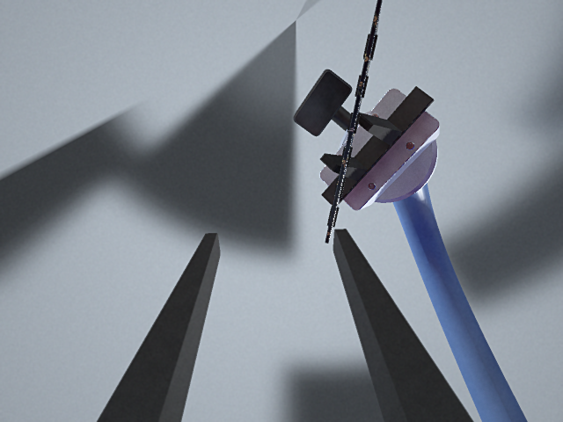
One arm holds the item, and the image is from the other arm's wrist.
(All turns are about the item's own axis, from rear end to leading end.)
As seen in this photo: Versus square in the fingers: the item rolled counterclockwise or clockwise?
Counterclockwise
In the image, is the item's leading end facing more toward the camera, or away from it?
Toward
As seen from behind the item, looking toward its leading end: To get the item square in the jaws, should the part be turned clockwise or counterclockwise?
Counterclockwise
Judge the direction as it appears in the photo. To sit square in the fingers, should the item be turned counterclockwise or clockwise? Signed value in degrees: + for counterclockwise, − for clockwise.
-28.6
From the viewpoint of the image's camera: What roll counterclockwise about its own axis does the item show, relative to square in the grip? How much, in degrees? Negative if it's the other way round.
28.6
